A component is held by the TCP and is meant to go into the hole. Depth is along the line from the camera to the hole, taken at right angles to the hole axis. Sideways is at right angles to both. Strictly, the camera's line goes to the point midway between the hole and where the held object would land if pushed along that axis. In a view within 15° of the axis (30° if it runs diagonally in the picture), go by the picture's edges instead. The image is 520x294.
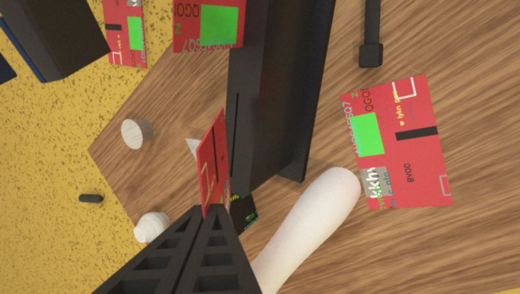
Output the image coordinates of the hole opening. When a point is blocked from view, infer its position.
(233, 137)
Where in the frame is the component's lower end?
(226, 154)
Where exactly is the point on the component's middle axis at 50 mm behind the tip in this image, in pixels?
(217, 187)
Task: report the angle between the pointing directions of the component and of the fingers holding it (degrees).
0 degrees
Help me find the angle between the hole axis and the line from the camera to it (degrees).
39 degrees
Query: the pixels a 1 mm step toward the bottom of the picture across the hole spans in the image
1.7
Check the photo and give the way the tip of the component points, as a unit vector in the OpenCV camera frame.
[-0.02, -0.26, 0.96]
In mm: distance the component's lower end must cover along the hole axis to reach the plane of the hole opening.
15.1 mm
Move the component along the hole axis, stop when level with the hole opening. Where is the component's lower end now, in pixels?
(241, 146)
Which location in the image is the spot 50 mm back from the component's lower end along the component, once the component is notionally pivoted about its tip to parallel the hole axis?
(160, 188)
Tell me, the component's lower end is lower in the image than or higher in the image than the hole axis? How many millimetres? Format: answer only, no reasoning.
lower, 7.1 mm
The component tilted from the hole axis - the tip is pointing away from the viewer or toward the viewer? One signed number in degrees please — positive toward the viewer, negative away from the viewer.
-30
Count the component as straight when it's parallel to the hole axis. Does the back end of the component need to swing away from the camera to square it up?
Yes
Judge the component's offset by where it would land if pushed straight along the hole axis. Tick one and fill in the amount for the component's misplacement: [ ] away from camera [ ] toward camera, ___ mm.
Toward camera, 2.1 mm
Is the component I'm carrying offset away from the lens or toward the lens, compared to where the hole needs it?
It's offset toward the lens.
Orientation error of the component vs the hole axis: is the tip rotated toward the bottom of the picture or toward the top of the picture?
up
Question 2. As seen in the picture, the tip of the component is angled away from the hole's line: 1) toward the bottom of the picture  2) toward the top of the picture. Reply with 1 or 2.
2
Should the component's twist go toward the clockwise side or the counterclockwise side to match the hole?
clockwise
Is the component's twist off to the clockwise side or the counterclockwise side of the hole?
counterclockwise
